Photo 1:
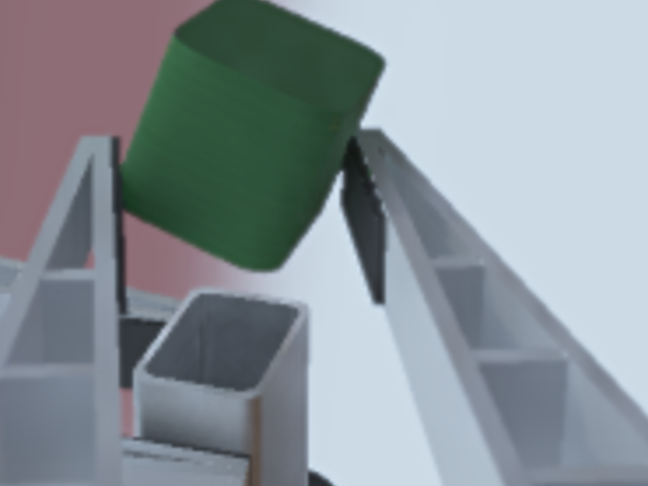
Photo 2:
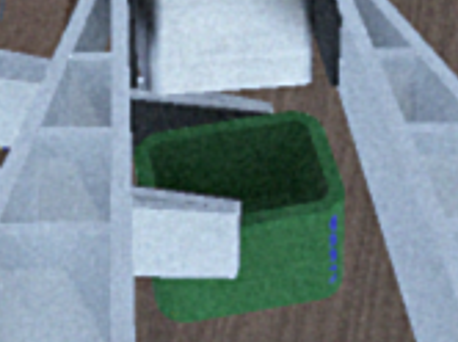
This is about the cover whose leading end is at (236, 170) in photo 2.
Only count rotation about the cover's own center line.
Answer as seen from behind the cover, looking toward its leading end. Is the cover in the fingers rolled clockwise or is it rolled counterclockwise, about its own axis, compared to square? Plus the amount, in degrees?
Clockwise, 22°
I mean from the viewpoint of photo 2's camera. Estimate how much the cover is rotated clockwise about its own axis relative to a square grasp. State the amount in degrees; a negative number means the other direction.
-22
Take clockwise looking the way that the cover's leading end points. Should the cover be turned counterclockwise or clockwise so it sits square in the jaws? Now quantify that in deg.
Counterclockwise, 22°
